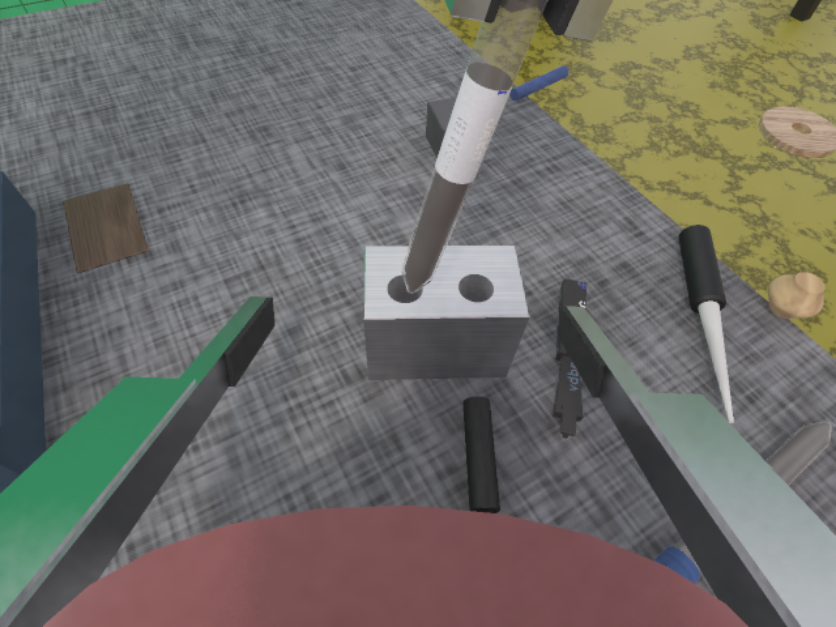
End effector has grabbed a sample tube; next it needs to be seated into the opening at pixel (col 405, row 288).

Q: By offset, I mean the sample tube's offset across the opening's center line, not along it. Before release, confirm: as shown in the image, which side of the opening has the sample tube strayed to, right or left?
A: Right

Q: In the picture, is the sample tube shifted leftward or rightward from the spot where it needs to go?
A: It's shifted rightward.

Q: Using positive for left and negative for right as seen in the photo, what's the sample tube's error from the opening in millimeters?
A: -1.8 mm

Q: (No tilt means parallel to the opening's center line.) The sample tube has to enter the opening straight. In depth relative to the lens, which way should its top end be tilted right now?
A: Toward the lens

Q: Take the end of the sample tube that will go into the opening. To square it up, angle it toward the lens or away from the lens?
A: Away from the lens

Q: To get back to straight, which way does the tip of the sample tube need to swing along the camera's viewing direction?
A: Away from the camera

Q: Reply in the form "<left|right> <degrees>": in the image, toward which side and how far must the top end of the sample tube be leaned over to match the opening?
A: left 11.5

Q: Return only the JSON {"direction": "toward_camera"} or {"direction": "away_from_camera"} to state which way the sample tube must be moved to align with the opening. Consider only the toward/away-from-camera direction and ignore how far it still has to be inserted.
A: {"direction": "away_from_camera"}

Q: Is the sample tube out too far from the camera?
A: No

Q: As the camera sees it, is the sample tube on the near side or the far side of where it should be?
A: the near side
